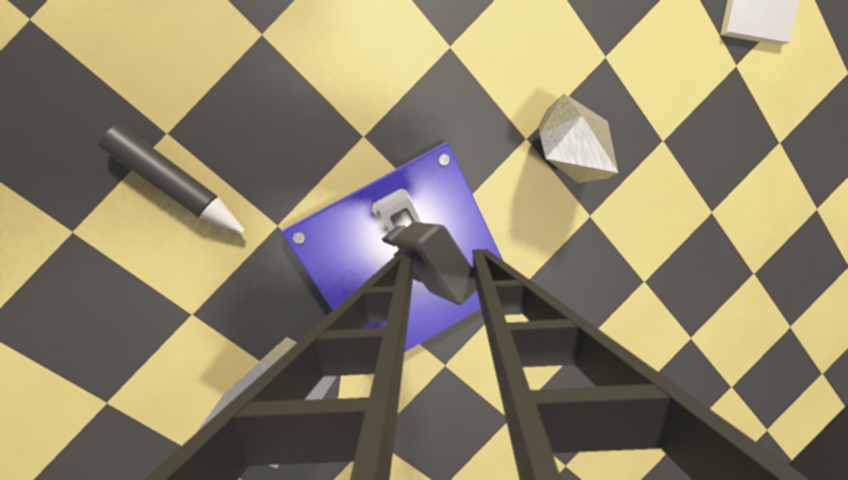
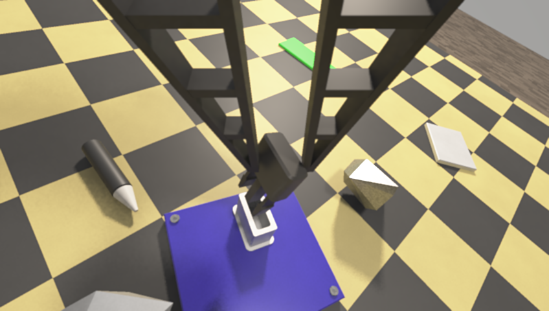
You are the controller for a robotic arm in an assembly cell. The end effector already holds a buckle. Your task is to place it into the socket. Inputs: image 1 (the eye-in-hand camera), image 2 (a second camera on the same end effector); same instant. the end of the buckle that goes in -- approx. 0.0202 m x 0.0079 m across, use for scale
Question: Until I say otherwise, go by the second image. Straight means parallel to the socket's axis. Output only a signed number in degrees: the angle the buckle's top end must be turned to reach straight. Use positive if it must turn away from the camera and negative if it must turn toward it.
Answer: -9.1
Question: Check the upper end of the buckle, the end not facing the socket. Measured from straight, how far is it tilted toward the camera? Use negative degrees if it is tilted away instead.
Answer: -9.1°
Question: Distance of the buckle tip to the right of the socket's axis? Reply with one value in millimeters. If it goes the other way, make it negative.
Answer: -4.9
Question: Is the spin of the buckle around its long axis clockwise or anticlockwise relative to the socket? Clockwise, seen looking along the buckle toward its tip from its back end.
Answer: Anticlockwise
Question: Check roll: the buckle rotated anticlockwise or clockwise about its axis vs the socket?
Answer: Anticlockwise
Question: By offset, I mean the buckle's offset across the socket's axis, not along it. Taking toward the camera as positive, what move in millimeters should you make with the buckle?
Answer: -3.6 mm
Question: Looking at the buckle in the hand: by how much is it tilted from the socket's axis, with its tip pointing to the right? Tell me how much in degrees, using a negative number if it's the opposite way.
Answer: -12.8
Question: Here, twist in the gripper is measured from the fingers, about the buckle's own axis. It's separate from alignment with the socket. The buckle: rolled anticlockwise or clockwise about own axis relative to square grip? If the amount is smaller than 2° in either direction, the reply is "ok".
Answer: Anticlockwise
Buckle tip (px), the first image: (403, 251)
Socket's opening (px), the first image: (409, 233)
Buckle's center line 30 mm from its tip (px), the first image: (441, 263)
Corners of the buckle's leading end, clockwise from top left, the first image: (380, 238), (397, 225), (424, 263), (408, 277)
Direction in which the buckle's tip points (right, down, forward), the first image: [-0.45, -0.09, 0.89]
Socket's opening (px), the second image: (257, 210)
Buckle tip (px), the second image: (252, 198)
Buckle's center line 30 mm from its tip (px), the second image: (280, 161)
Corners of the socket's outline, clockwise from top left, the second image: (244, 196), (258, 193), (271, 225), (257, 230)
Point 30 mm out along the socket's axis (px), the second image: (267, 183)
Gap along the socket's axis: 18.5 mm
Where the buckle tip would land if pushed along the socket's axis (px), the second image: (247, 214)
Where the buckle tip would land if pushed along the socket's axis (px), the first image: (396, 240)
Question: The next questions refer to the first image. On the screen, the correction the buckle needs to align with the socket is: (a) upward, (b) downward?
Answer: (a) upward
